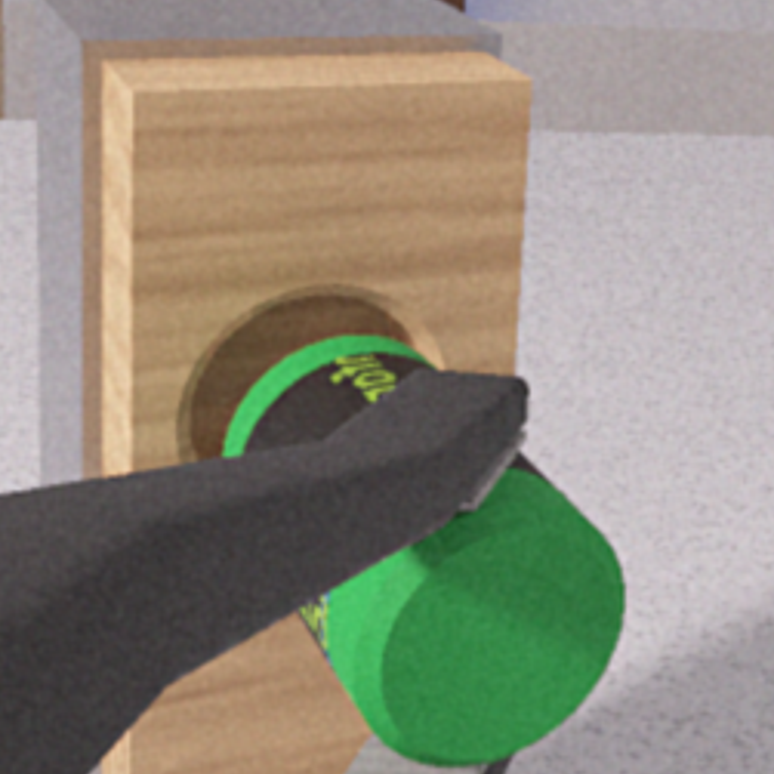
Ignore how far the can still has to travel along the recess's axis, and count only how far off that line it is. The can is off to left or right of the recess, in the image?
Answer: Right
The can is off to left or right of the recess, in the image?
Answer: Right
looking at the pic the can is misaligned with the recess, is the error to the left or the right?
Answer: to the right
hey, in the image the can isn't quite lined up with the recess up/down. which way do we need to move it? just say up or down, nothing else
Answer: up
